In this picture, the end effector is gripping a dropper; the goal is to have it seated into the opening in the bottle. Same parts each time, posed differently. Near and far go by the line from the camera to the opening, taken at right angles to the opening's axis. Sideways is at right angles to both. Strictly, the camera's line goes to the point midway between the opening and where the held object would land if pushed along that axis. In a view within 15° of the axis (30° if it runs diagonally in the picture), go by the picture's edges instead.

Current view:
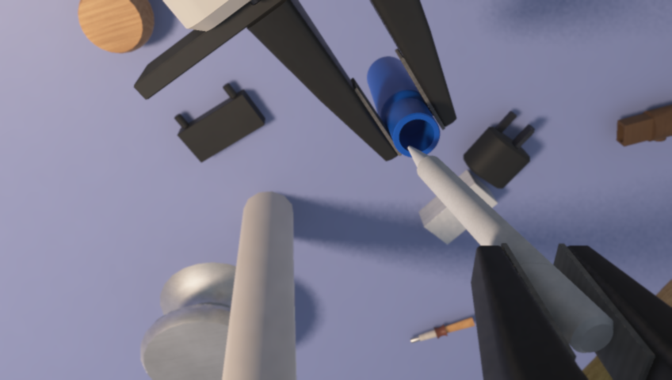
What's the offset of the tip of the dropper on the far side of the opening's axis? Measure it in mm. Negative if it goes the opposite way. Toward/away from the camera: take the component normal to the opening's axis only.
3

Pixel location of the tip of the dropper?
[409, 147]

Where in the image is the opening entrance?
[416, 136]

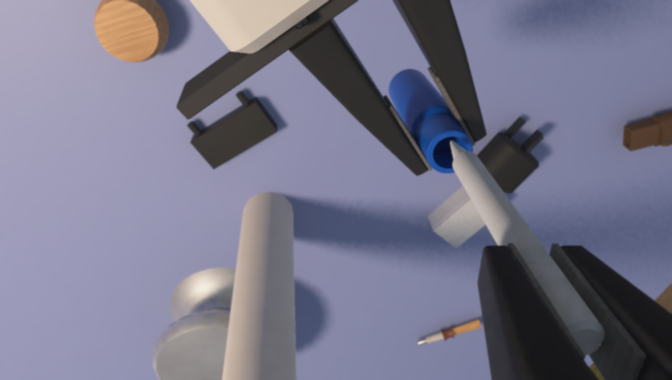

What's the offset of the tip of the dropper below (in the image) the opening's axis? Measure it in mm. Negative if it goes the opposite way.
-4

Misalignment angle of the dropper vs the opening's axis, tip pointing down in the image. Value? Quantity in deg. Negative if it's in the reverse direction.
-0.1

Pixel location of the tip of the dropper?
[451, 142]

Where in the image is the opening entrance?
[450, 152]

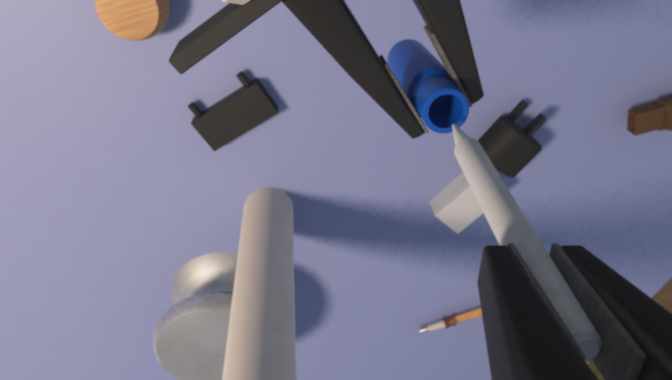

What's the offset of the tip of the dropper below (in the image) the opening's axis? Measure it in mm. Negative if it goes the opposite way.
3

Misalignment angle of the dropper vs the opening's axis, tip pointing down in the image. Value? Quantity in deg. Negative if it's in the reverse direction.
-5.1

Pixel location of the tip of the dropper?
[453, 125]

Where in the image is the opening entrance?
[445, 111]

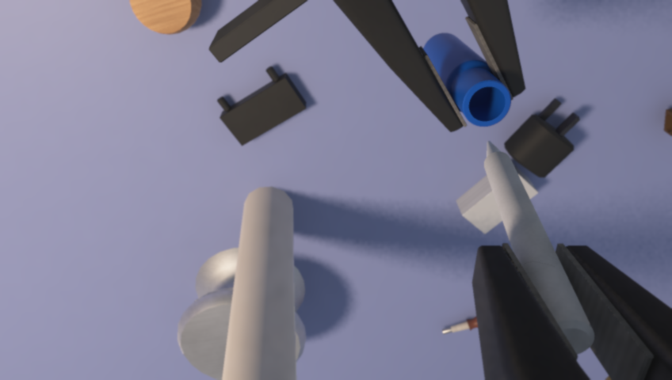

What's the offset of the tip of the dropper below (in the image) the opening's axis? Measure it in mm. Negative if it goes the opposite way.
13

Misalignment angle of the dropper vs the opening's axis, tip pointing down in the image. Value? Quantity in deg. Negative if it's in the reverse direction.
-0.1

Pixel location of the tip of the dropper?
[488, 142]

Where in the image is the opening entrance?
[487, 104]

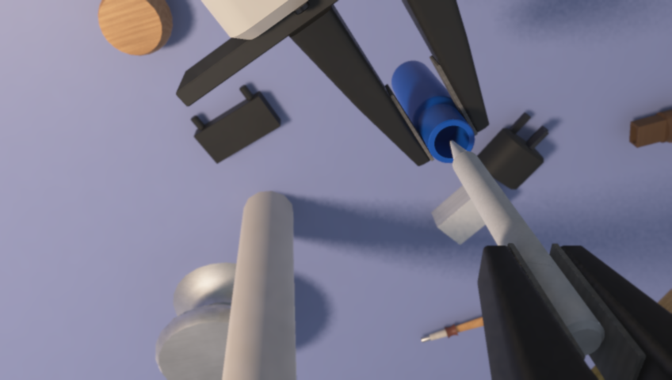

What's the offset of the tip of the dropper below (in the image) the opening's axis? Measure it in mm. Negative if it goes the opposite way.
0

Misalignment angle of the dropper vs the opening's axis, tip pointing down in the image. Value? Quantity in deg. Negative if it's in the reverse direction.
0.0

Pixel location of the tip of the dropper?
[451, 142]

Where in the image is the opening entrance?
[451, 142]

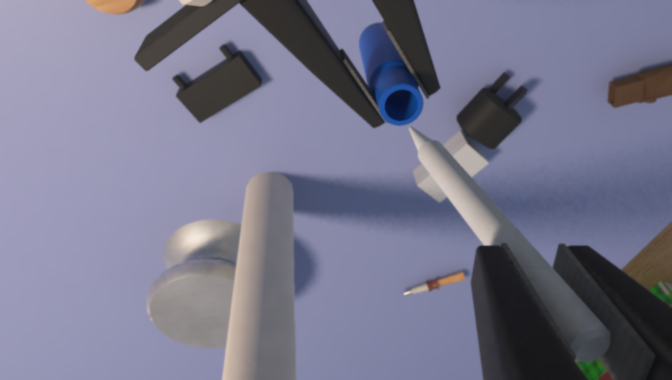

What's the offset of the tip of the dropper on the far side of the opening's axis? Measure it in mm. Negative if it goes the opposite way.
2

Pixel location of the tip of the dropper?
[410, 128]

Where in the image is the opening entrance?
[401, 105]

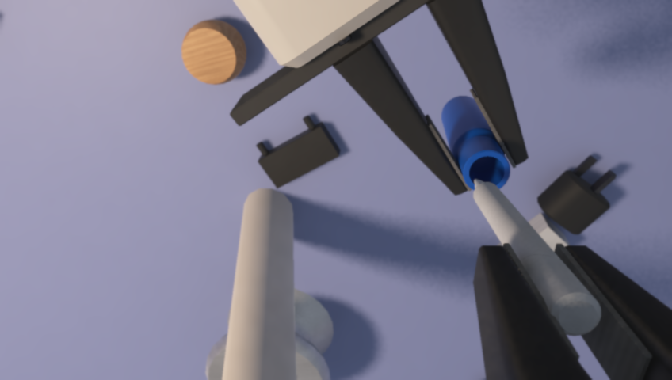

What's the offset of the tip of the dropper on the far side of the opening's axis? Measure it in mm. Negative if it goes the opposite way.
1

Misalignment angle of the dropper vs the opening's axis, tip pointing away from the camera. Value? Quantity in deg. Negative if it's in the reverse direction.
5.5

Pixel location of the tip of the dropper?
[476, 180]

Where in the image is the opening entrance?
[486, 172]

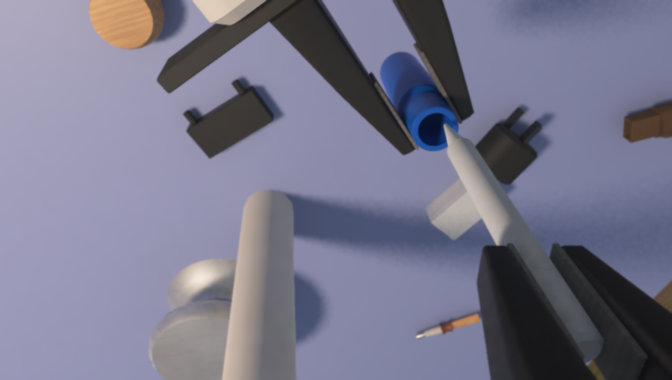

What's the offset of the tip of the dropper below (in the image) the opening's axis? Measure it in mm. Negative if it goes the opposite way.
-2

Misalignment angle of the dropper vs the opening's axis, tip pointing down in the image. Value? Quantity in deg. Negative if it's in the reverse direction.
-5.1

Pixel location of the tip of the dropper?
[445, 125]

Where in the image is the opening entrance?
[435, 129]
